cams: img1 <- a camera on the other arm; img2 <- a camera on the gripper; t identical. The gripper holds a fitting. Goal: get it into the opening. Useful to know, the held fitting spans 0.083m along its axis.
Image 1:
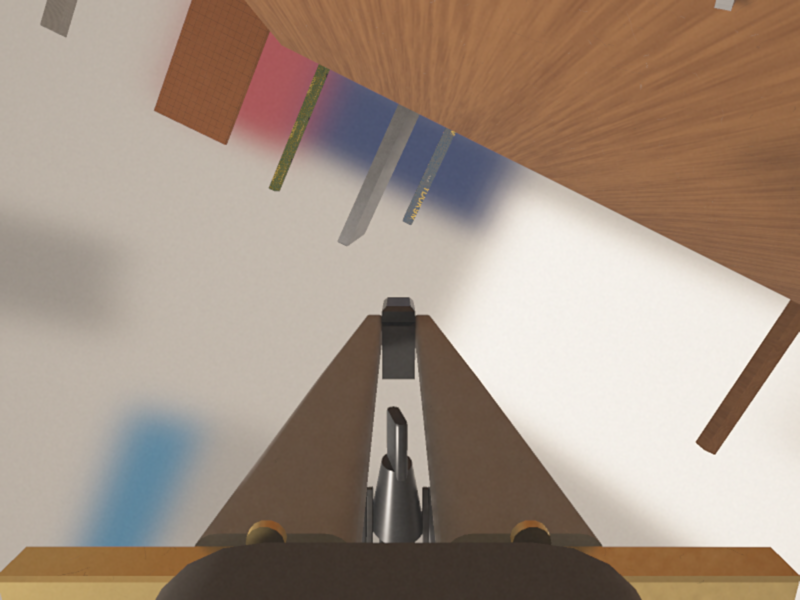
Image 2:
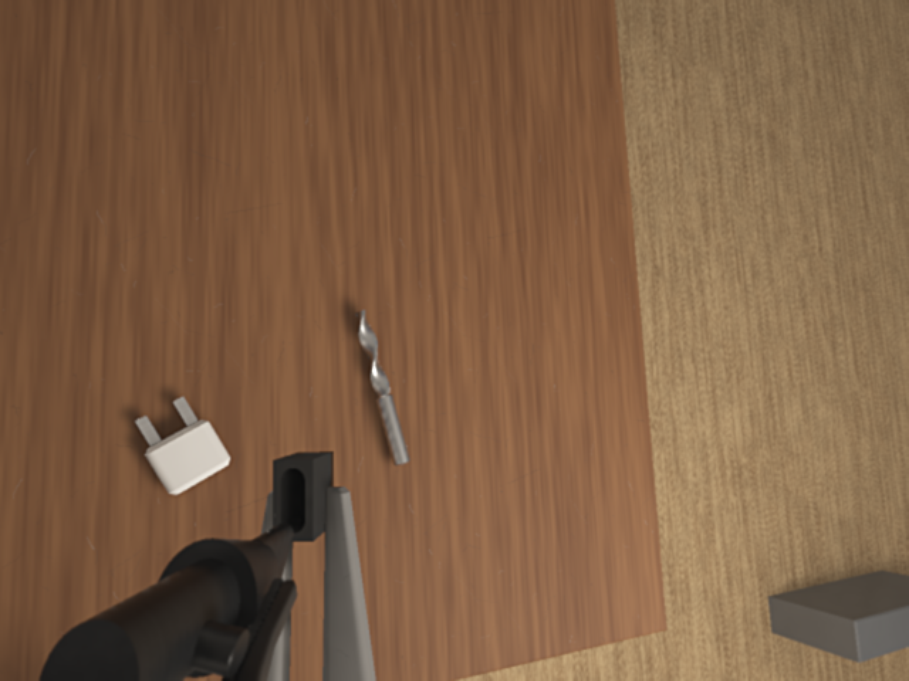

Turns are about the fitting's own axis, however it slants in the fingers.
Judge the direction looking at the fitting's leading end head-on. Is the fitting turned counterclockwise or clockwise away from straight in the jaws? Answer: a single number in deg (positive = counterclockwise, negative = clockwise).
14

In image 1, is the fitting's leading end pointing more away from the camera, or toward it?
toward

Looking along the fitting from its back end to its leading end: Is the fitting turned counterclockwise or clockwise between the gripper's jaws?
clockwise
